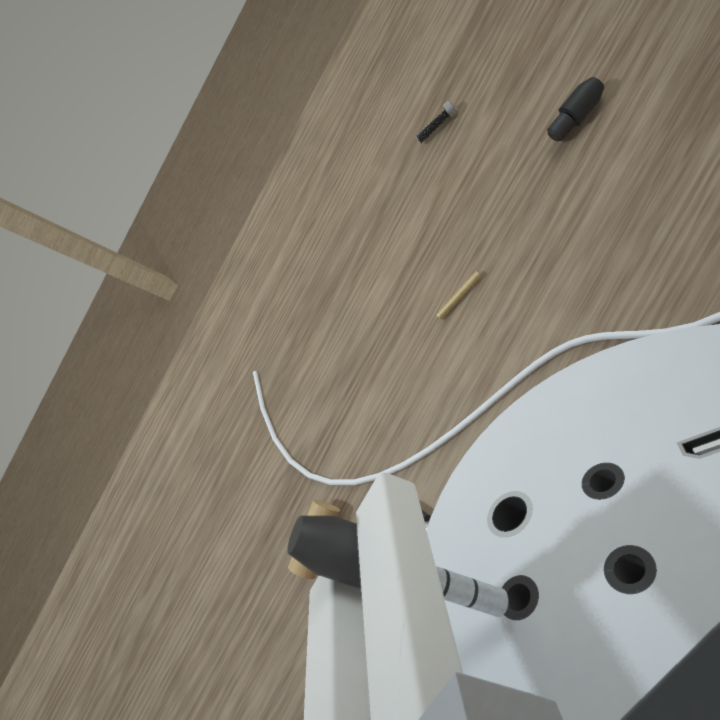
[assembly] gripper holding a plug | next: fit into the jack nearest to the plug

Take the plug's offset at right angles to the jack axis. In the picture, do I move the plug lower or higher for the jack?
Move it higher in the picture.
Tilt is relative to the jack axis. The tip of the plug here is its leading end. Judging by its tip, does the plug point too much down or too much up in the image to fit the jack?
up
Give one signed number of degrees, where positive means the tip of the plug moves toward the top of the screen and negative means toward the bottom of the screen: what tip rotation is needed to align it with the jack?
-19
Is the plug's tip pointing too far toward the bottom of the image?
No
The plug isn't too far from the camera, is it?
No, it isn't.
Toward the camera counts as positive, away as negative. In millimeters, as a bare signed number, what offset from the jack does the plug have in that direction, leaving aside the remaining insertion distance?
2.8
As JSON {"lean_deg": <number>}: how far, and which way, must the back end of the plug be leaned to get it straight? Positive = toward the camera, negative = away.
{"lean_deg": 12}
